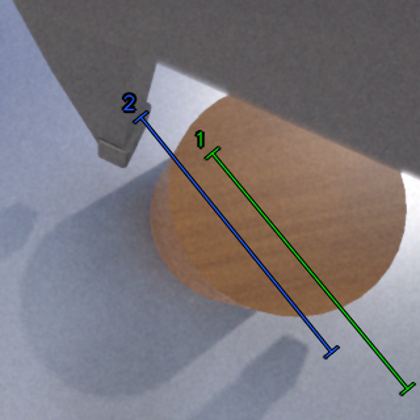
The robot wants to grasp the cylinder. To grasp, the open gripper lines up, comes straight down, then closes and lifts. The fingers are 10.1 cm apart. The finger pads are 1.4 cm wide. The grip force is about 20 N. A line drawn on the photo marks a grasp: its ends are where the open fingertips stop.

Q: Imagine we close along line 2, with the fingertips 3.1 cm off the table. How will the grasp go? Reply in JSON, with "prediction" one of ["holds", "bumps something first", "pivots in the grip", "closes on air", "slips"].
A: {"prediction": "holds"}
